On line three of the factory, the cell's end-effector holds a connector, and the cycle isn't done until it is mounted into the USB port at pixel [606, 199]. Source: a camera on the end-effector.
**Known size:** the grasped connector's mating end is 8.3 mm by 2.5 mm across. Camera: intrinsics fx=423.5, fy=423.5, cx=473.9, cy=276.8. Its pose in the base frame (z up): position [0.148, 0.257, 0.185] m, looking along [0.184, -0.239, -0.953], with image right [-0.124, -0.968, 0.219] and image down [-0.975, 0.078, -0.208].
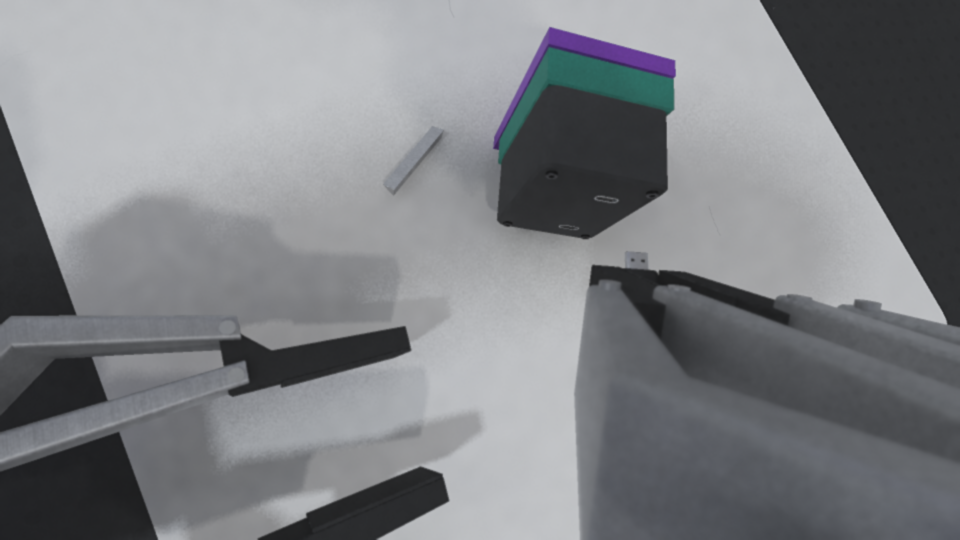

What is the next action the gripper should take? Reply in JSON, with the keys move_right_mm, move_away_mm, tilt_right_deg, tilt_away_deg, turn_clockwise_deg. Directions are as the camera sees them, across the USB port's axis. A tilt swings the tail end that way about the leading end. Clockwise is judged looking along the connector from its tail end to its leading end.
{"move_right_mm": -10.9, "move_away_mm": 9.3, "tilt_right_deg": -2, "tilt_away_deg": 3, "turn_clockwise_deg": 11}
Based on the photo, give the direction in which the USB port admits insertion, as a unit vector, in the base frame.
[0.98, -0.22, 0.00]
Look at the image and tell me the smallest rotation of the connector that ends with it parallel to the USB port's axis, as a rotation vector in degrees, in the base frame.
[-1, -3, 0]
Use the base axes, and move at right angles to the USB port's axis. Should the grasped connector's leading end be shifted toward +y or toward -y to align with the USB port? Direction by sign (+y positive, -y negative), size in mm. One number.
4
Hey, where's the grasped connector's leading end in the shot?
[636, 252]
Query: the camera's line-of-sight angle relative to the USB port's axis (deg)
66°
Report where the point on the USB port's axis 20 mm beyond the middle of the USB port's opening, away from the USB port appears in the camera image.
[605, 246]
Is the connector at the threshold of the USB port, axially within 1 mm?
no
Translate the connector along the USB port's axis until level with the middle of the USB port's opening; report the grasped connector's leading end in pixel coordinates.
[636, 187]
